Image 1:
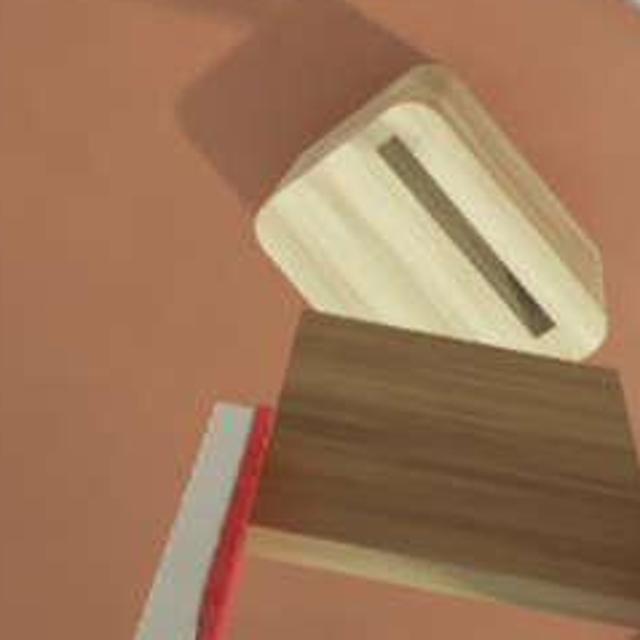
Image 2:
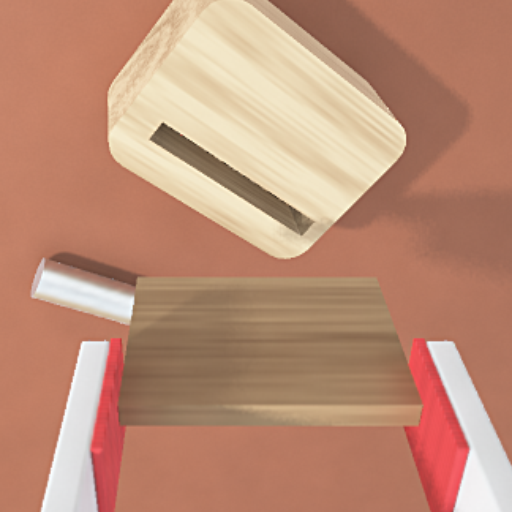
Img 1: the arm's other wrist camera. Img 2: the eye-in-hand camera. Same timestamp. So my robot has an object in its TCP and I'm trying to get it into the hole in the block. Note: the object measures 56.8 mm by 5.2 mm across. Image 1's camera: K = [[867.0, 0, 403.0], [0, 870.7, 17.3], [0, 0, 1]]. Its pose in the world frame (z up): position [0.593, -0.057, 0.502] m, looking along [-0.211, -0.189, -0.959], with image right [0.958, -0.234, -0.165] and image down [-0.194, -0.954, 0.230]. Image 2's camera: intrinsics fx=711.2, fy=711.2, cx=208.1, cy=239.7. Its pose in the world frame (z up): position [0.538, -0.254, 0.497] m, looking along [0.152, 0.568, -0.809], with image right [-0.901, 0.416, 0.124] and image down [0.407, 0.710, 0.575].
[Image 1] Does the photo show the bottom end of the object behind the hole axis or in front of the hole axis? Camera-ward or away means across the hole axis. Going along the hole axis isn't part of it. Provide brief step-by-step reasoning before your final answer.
Image 1: leading end at (457, 349), hole at (466, 238)
Image 2: leading end at (256, 285), hole at (236, 182)
Let g be the gap along the axis, d the offset away from image 1's camera, and s the offset to the right in image 1
s ≈ 2.2 mm
In image 1 it looks 19.1 mm out along the axis: 0.47 g + 0.88 d - 0.01 s = 19.1
In image 2 it looks 24.8 mm out along the axis: 0.53 g - 0.82 d - 0.2 s = 24.8
Solving: g = 44.5 mm, d = -2.0 mm
Final answer: In front

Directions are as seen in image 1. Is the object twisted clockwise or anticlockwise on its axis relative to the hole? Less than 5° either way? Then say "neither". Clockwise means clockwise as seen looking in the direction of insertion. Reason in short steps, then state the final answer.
Across its leading end, its midline runs from (300, 319) to (613, 380)
Matched to the hole, that would run from (350, 242) to (555, 448)
So it's rolled about 38° anticlockwise
Final answer: Anticlockwise

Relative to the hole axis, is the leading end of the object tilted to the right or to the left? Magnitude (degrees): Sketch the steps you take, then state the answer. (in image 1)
Leading end at (457, 349)
30 mm back along its center line: (456, 493)
If it were straight, that would be at (435, 474)
The difference has a component of 25.1 px to the right
At about 7.0 px/mm, that's 25.1 / 7.0 = 3.6 mm
Its tail end leans asin(3.6 / 30) = 7° that way, so its leading end points to the left
Final answer: 7° left

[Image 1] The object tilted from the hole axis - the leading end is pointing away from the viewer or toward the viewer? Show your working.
If it were straight, the object would be seen about 35° from end-on
It's seen about 40° from end-on
Its tail end leans 40 - 35 = 5° away from the viewer, so its leading end points toward the viewer
Final answer: Toward
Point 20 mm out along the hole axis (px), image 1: (457, 284)
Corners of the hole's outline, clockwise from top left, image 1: (374, 149), (396, 133), (557, 325), (535, 339)
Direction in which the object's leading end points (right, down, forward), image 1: [0.06, -0.33, 0.94]
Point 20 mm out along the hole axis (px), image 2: (248, 221)
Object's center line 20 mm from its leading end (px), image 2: (261, 337)
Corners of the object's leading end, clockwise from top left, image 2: (137, 276), (376, 276), (373, 294), (138, 294)
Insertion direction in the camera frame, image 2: [-0.12, -0.58, 0.81]
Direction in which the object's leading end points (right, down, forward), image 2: [0.00, -0.51, 0.86]
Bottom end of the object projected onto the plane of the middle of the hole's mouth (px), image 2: (229, 189)
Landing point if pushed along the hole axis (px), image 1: (477, 232)

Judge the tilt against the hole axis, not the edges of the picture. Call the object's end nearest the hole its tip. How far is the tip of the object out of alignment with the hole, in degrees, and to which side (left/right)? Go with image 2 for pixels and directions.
6 degrees, right

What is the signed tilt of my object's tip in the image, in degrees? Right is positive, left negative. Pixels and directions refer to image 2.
6°

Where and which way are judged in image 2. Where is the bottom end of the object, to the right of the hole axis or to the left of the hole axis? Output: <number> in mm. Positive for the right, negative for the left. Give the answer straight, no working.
-2.6

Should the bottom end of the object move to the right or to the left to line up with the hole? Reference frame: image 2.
Right
